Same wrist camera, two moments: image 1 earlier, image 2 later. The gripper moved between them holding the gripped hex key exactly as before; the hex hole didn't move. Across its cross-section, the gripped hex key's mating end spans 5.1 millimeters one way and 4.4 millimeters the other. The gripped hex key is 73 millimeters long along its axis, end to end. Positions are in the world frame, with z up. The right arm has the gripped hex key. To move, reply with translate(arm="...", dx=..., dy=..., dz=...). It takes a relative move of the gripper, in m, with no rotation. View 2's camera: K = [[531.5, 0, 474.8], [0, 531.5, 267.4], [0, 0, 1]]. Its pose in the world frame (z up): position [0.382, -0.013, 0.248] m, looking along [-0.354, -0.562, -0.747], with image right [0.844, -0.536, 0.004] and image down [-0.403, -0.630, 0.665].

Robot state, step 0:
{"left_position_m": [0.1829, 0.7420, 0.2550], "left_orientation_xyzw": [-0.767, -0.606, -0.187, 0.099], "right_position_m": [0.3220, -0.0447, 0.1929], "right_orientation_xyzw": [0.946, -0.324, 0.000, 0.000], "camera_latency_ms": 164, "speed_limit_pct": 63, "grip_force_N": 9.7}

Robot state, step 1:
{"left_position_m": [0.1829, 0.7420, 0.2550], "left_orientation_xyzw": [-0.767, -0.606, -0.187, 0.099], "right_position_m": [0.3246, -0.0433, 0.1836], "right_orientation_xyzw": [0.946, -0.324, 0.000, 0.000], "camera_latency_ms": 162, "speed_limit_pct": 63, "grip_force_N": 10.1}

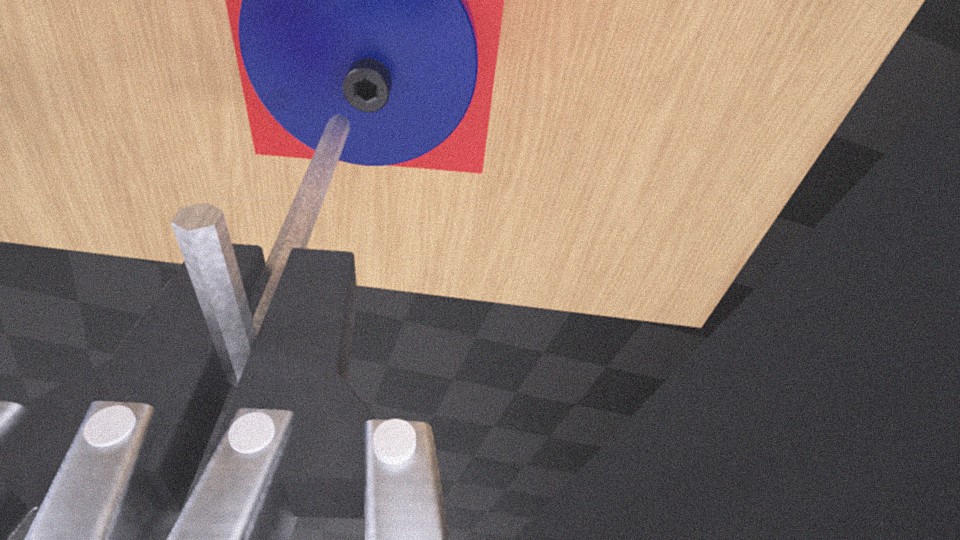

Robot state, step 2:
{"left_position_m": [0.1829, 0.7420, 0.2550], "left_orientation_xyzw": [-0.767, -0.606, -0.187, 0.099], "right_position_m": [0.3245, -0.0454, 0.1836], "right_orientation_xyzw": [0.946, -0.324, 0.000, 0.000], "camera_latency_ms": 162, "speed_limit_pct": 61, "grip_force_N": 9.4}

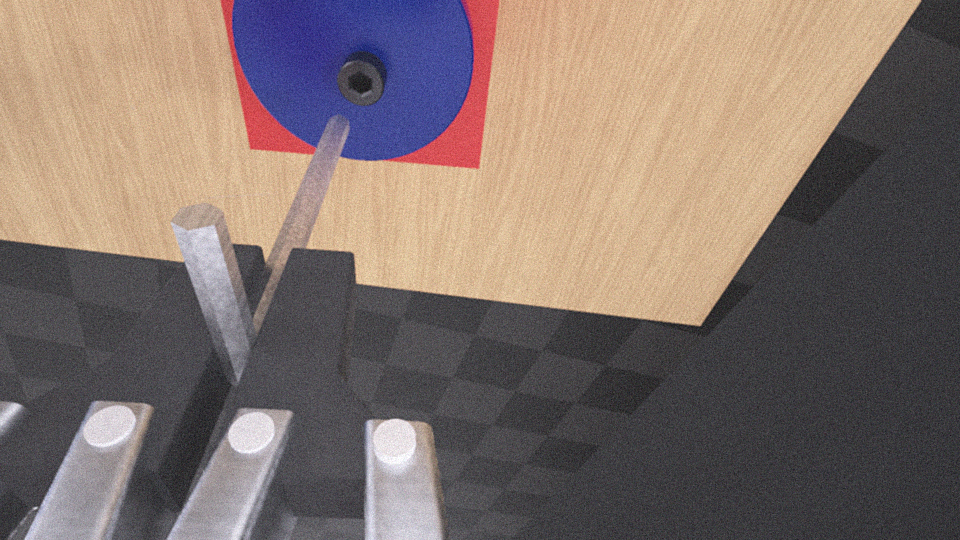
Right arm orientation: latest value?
[0.946, -0.324, 0.000, 0.000]

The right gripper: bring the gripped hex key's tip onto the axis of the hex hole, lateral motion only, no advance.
translate(arm="right", dx=0.0035, dy=0.0007, dz=0.0000)

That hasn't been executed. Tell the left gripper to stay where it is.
translate(arm="left", dx=0.0000, dy=0.0000, dz=0.0000)
